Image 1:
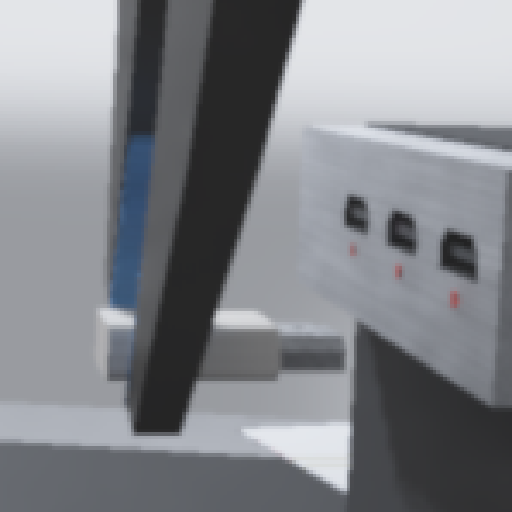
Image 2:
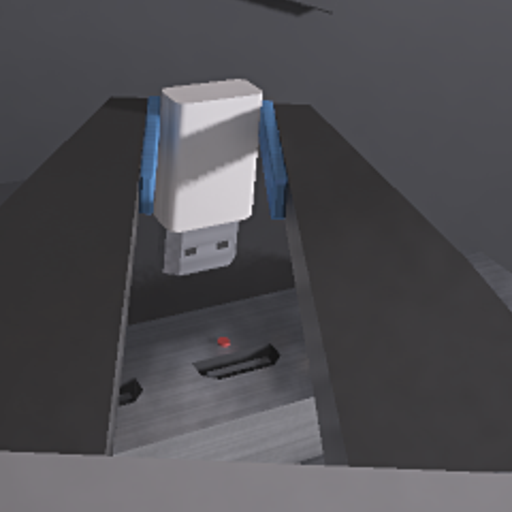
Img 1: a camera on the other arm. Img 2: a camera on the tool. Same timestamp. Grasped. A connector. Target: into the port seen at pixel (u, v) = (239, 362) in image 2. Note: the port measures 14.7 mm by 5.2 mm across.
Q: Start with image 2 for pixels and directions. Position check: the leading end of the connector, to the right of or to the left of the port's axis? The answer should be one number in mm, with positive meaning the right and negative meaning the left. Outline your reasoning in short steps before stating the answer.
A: Leading end at (198, 264), port at (239, 362)
Gap along the axis ≈ 8.5 mm
Pushed straight in, it lands at (194, 309)
Its miss has a component of 49.2 px to the left
Scale that way ≈ 6.02 px/mm
Offset = 49.2 / 6.02 = 8.2 mm
=> -8.2

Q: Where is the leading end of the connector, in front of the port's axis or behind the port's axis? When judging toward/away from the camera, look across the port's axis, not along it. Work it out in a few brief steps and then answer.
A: Image 2: leading end at (198, 264), port at (239, 362)
Image 1: leading end at (334, 346), port at (401, 231)
Let g be the gap along the axis, d the offset away from image 2's camera, and s the offset to the right in image 2
s ≈ -8.2 mm
In image 2 it looks 14.5 mm out along the axis: 0.82 g + 0.57 d + 0.02 s = 14.5
In image 1 it looks 15.5 mm across the axis (down is positive): 0.8 d - 0.61 s = 15.5
Solving: g = 8.8 mm, d = 13.1 mm
=> behind
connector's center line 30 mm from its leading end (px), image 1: (113, 344)
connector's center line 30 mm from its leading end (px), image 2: (211, 100)
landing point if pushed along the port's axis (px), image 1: (395, 346)
